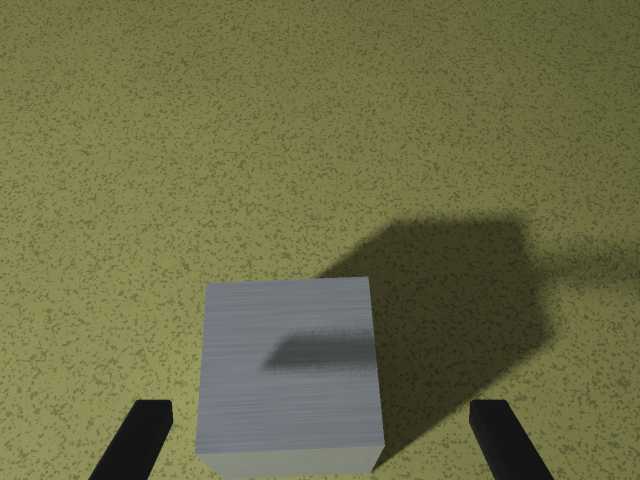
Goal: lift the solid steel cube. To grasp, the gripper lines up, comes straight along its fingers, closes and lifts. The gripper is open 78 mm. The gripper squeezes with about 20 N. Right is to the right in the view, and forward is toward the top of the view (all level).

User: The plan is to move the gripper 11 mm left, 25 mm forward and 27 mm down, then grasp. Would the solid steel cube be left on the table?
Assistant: No.
